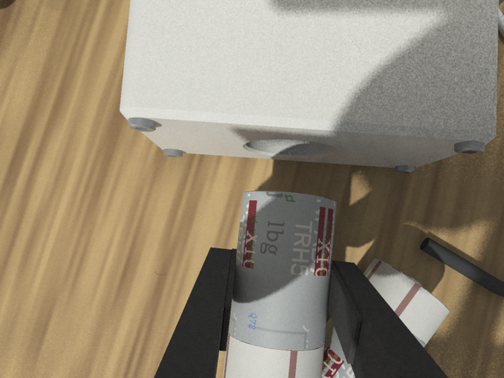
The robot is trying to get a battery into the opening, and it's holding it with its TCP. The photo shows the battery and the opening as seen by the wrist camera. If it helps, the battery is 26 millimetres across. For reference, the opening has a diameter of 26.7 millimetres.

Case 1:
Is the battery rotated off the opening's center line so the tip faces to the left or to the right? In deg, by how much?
right, 2°
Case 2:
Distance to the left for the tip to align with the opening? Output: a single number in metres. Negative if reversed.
0.0005
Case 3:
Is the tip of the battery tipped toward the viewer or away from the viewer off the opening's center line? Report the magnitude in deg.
away, 2°
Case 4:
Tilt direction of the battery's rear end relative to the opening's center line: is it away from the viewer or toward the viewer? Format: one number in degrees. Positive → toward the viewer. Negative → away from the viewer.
2
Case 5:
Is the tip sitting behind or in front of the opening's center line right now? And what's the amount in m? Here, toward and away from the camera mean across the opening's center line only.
in front, 0.0049 m
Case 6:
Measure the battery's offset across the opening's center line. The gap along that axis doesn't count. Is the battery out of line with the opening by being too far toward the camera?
Yes
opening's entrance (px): [290, 149]
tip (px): [289, 196]
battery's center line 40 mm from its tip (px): [274, 344]
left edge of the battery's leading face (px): [243, 192]
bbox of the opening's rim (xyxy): [245, 140, 336, 157]
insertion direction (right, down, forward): [0.07, -0.99, 0.08]
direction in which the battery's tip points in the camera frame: [0.11, -0.99, 0.11]
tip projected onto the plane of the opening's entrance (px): [292, 146]
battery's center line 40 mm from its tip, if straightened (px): [280, 343]
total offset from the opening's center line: 0.0049 m
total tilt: 3°
